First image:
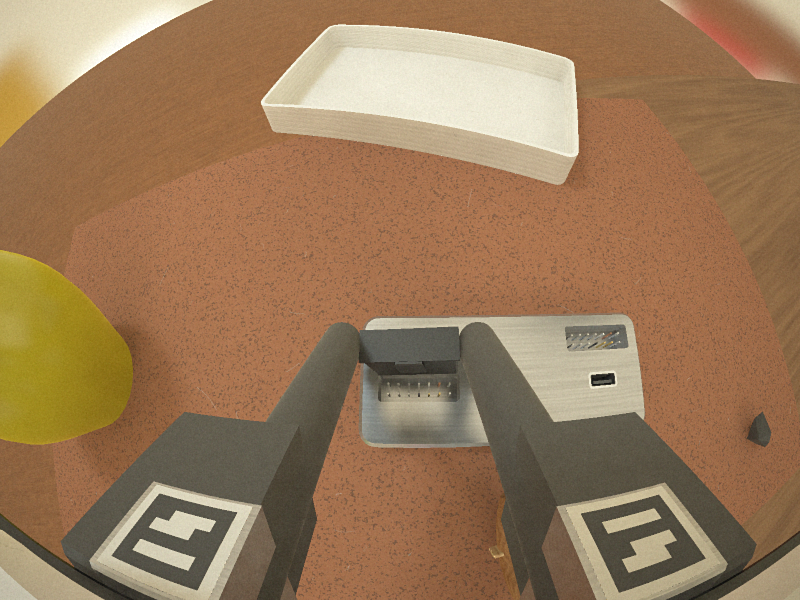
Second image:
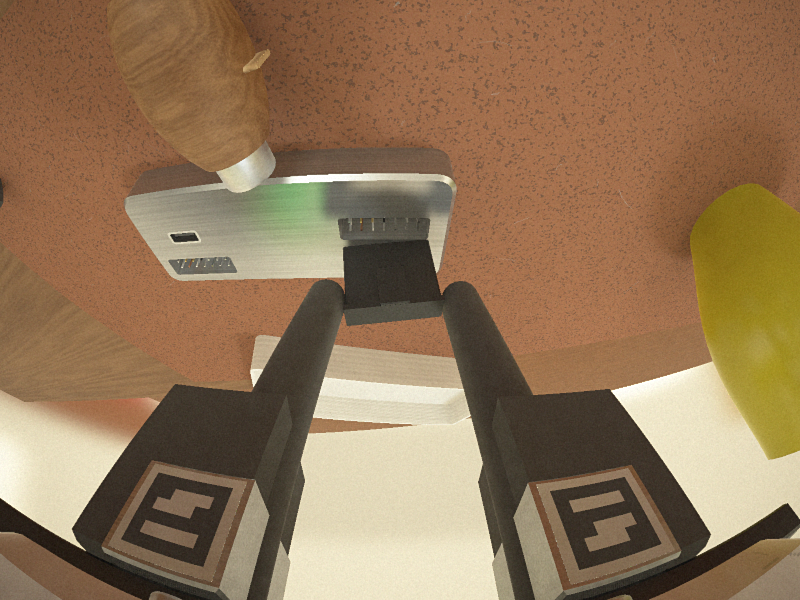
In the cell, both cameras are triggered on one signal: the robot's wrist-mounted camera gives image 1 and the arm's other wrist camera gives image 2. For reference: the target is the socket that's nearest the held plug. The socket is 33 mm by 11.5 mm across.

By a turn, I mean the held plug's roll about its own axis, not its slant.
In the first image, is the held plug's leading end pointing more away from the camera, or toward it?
away
